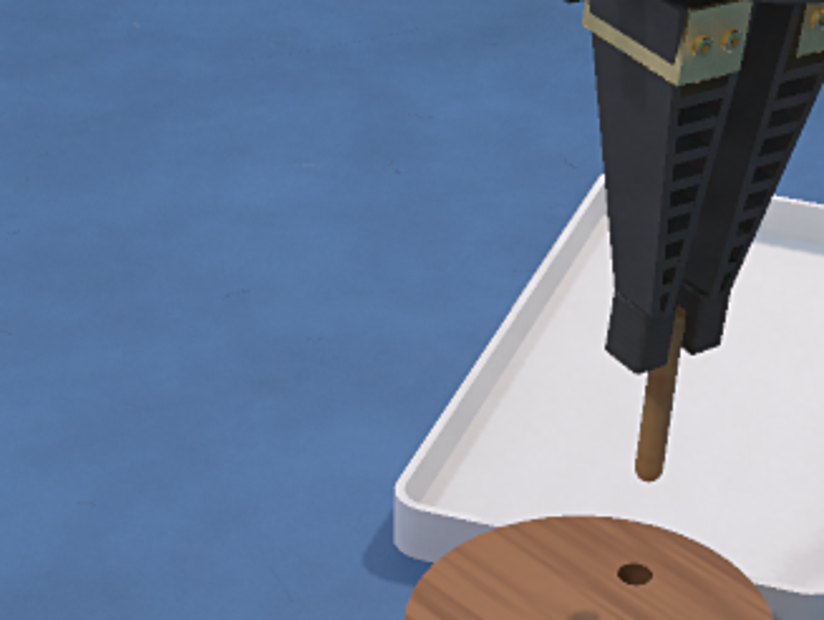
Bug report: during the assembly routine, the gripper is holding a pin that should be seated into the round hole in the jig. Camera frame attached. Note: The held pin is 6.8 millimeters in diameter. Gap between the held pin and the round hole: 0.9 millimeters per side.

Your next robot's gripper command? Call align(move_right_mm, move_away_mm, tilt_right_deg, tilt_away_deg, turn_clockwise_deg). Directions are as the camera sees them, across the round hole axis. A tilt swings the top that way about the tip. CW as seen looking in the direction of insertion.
align(-1.0, -0.9, -2, -2, 0)
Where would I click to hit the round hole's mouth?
[634, 574]
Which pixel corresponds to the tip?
[647, 479]
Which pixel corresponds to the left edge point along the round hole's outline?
[617, 572]
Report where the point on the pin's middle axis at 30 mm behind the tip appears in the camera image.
[663, 369]
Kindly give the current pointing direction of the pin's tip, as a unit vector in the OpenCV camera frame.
[-0.13, 0.90, 0.42]
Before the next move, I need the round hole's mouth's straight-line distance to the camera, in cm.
51.2 cm
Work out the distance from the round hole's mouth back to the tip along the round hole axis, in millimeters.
27 mm
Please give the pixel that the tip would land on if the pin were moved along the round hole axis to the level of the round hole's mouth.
[639, 572]
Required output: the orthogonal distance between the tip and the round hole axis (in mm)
1 mm
